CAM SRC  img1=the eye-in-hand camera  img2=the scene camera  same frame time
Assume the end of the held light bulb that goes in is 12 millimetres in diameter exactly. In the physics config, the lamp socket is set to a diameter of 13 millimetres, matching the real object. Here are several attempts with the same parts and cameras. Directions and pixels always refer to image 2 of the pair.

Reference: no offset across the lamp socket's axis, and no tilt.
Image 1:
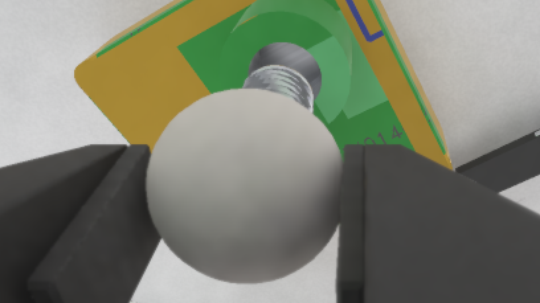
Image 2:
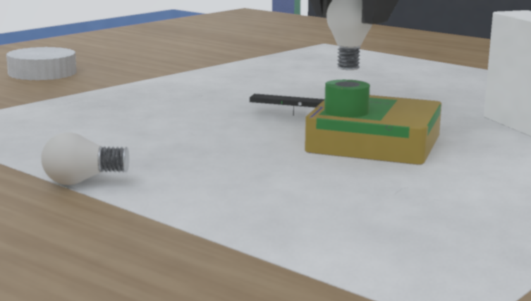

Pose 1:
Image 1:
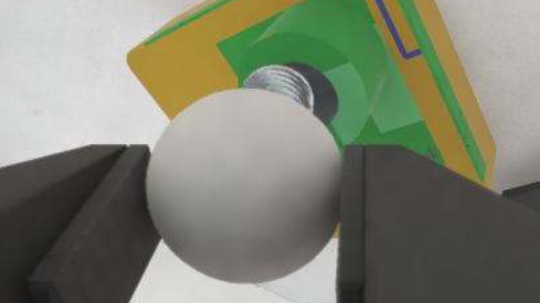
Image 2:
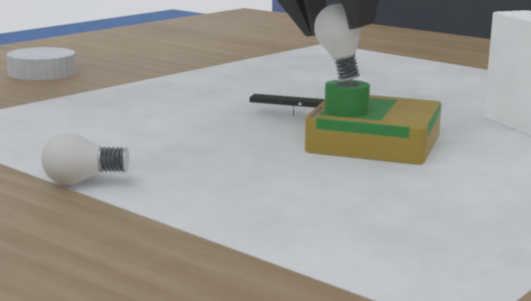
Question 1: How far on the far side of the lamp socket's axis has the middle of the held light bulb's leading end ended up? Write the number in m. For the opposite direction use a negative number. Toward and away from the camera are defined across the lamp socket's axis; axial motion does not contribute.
-0.003
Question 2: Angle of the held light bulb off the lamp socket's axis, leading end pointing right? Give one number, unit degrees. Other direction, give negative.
15
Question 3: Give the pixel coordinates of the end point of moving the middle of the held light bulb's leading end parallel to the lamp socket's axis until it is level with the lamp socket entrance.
(349, 85)
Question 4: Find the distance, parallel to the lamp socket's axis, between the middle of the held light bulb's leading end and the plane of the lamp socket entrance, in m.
0.004 m

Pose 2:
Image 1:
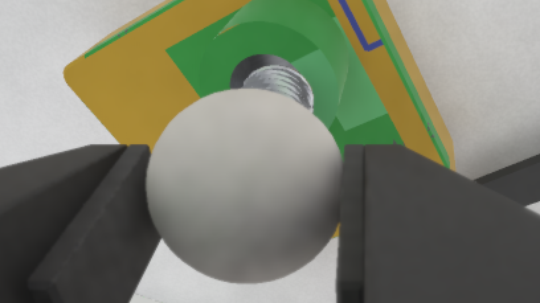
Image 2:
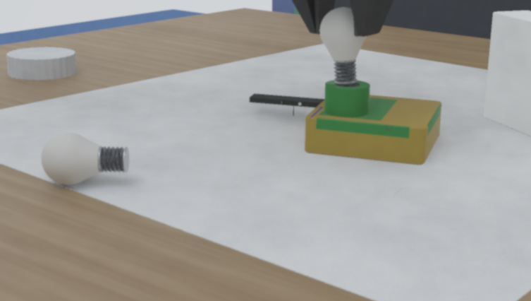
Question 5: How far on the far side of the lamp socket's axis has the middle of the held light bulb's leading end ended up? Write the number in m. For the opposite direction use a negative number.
0.002
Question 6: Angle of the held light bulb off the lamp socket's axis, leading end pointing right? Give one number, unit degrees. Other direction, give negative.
5
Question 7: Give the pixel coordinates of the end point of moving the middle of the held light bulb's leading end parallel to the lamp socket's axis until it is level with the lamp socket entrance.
(345, 83)
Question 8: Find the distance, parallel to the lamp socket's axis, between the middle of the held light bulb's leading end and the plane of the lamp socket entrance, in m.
0.001 m

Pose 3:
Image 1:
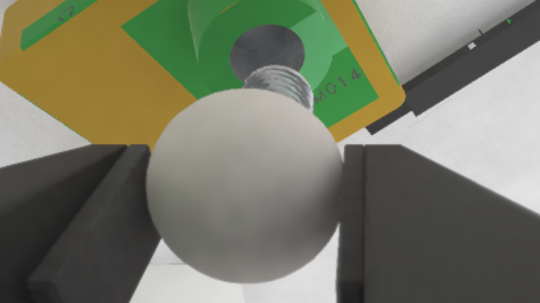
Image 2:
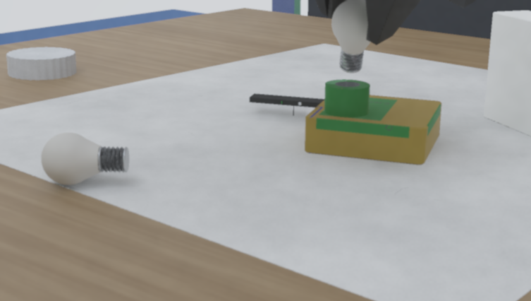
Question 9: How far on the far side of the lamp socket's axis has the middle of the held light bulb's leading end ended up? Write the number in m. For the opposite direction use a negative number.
0.001
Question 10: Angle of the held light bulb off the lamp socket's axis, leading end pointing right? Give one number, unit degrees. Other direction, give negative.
-4
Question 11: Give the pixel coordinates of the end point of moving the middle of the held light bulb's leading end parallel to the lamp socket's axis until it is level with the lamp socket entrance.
(349, 83)
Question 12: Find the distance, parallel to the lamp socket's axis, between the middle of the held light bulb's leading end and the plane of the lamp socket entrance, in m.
0.009 m
